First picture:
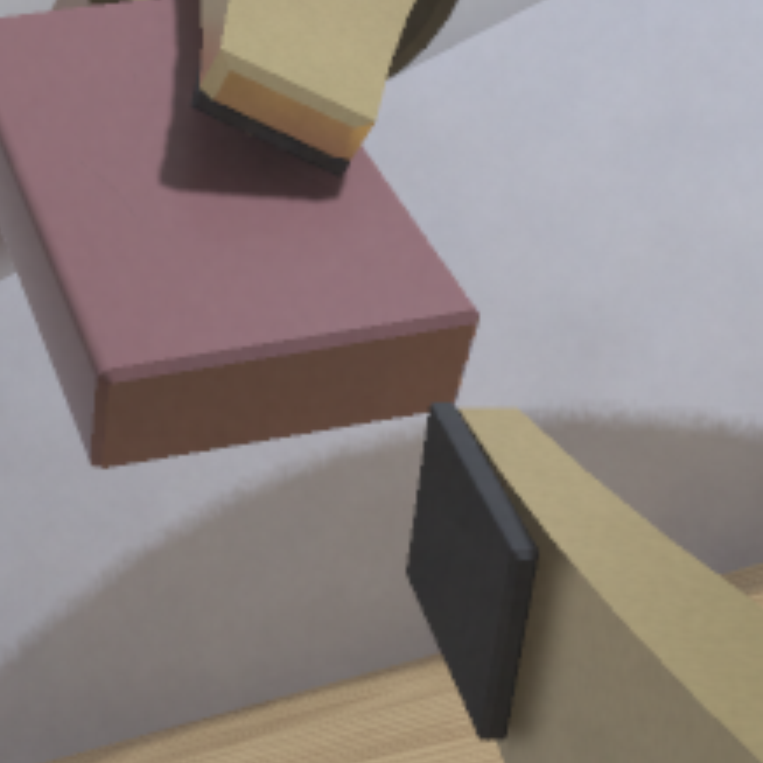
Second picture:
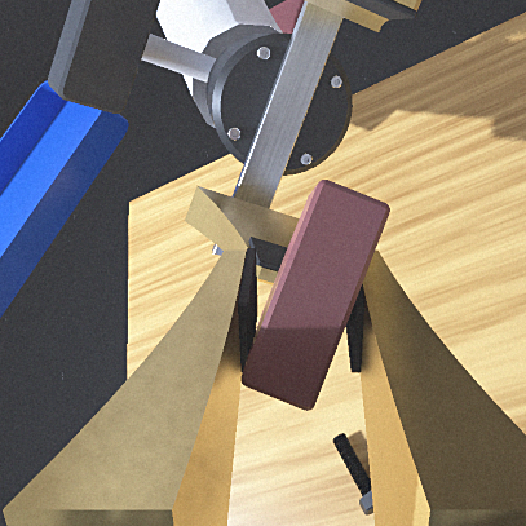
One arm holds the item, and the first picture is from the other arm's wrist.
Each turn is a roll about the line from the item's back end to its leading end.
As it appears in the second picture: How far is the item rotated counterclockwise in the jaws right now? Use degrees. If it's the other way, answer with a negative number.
-22
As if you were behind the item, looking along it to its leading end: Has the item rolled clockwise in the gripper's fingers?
Yes
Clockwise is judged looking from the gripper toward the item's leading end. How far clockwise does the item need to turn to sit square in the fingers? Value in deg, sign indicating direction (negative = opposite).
-22
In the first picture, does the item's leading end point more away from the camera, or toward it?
Toward
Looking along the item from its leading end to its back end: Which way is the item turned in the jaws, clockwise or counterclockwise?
Counterclockwise
